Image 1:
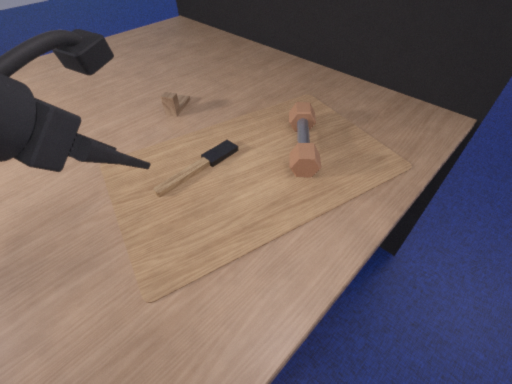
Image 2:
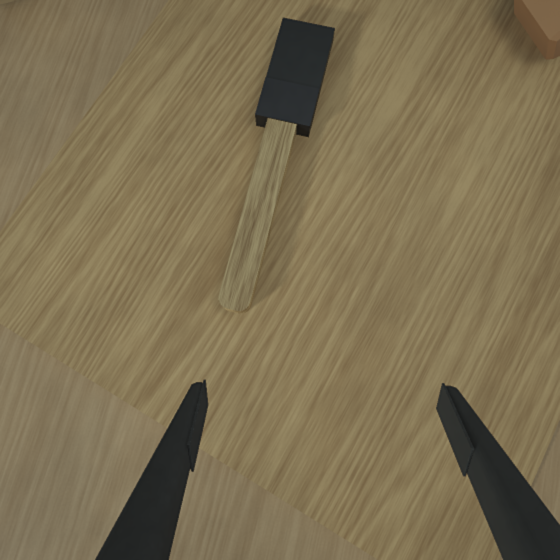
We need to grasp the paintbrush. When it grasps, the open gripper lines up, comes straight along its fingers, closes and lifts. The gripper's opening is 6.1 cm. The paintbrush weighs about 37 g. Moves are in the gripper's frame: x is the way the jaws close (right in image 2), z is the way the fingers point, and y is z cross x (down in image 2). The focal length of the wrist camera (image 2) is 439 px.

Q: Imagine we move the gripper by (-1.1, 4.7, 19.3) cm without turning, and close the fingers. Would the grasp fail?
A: Yes.
